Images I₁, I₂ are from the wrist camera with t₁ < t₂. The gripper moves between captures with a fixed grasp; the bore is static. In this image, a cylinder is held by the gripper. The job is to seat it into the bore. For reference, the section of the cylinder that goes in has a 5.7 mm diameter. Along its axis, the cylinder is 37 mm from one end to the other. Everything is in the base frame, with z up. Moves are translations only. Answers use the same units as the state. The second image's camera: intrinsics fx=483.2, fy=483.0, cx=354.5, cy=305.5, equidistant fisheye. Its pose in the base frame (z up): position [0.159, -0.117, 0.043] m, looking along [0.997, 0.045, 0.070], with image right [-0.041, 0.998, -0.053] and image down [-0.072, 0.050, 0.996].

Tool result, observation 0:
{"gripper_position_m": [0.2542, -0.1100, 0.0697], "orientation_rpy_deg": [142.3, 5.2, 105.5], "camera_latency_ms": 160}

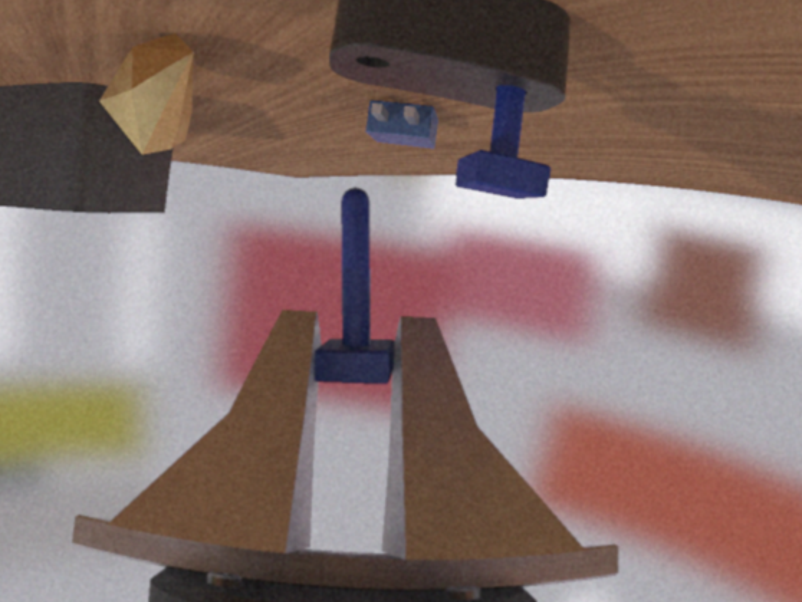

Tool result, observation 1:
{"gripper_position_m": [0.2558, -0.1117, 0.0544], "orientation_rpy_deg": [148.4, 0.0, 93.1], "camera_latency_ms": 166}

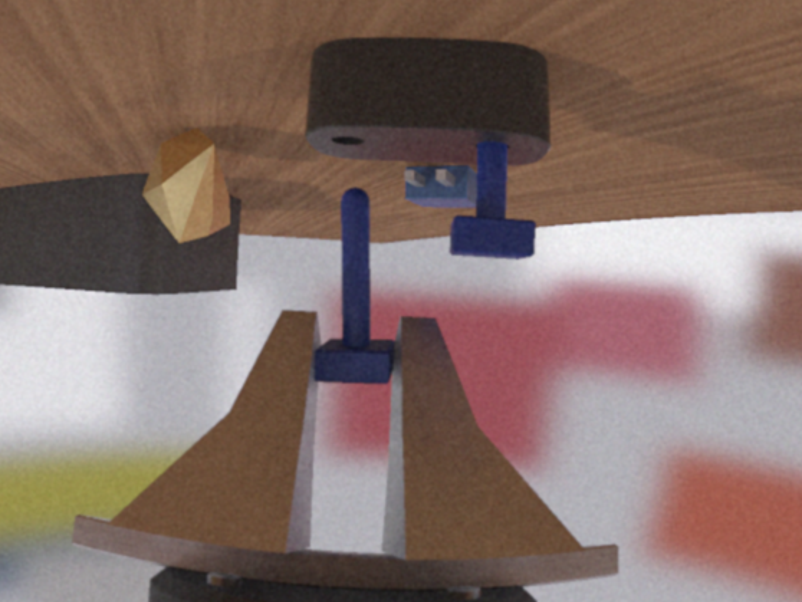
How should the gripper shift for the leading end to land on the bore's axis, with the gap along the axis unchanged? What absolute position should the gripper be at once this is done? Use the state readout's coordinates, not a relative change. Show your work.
Now at [0.2558, -0.1117, 0.0544]
Move by [-0.0035, -0.0021, 0.0000]
x: 0.2558 - 0.0035 = 0.2523
y: -0.1117 - 0.0021 = -0.1138
z: 0.0544 + 0.0000 = 0.0544
Answer: [0.2523, -0.1138, 0.0544]

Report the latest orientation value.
[148.4, 0.0, 93.1]
